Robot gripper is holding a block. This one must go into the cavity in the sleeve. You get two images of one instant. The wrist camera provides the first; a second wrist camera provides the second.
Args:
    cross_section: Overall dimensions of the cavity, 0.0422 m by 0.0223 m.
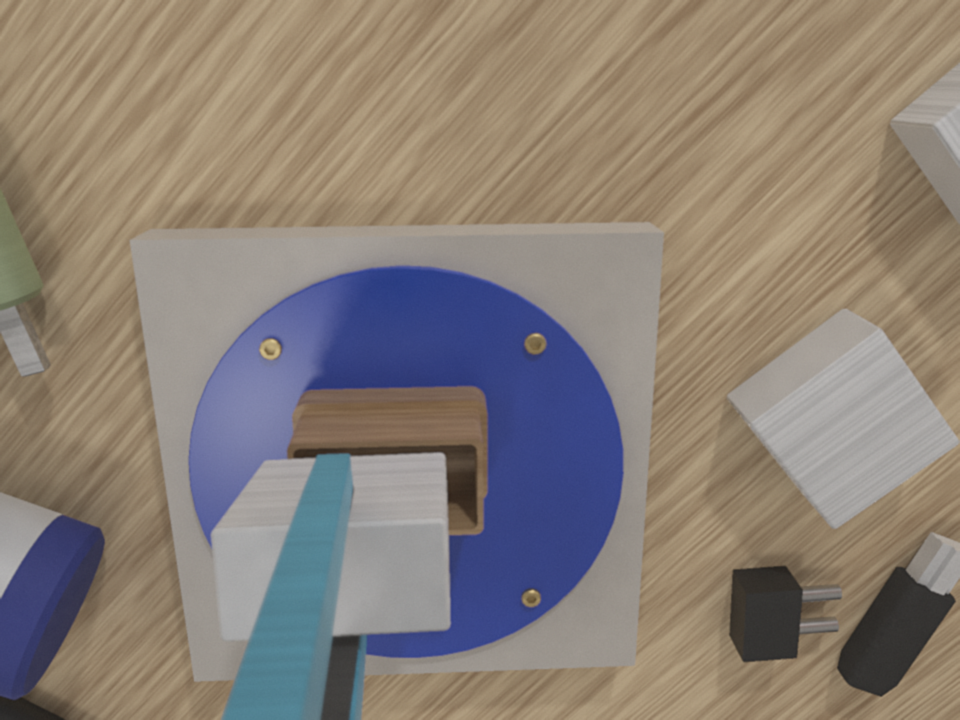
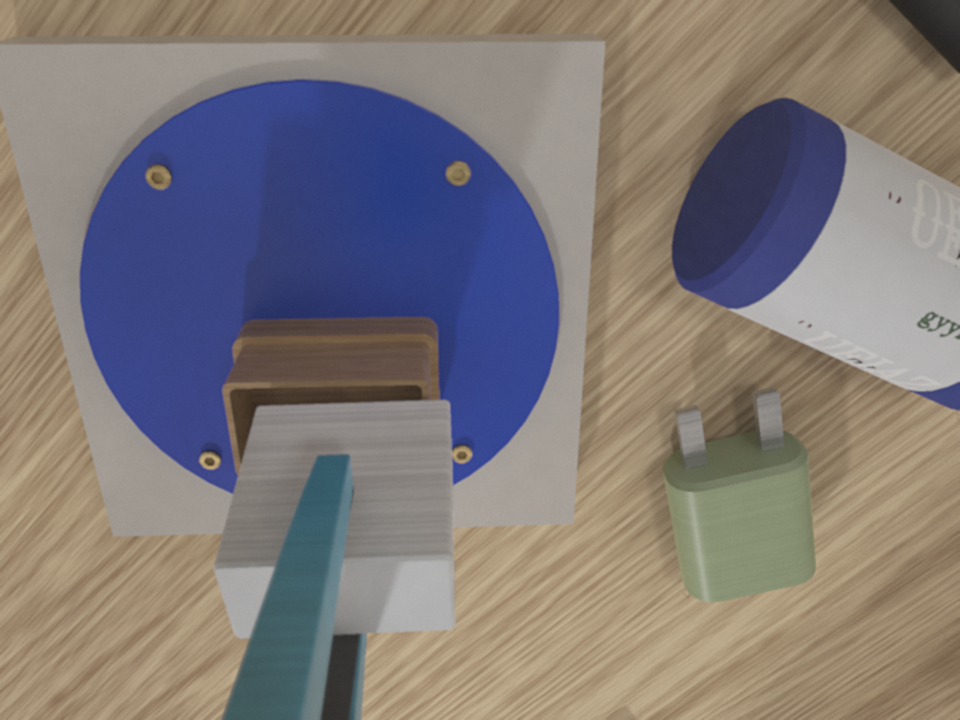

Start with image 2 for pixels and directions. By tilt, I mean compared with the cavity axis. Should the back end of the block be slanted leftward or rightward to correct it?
It should be slanted leftward.

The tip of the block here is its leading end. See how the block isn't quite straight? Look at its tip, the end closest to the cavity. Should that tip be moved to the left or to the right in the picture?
Right
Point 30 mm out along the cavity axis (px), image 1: [378, 561]
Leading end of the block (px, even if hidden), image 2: [357, 438]

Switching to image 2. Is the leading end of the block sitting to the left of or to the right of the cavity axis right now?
Right

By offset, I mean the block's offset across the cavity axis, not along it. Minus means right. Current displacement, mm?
-6.4 mm
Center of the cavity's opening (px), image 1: [387, 490]
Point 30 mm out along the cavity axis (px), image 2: [311, 513]
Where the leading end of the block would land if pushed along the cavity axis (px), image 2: [359, 427]
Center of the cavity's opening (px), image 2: [329, 429]

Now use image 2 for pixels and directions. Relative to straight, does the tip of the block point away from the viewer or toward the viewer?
toward

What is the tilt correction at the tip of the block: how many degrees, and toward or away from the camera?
9° away from the camera
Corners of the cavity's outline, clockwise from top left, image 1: [292, 448], [477, 444], [477, 529], [300, 534]
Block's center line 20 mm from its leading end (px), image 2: [350, 505]
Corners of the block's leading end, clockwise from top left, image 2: [259, 406], [446, 400], [449, 467], [274, 473]
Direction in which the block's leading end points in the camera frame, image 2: [-0.04, -0.60, 0.80]
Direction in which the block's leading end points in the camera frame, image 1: [-0.05, -0.17, 0.99]

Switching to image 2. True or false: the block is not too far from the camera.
True
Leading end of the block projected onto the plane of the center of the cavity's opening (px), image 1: [358, 492]
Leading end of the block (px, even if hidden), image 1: [356, 500]
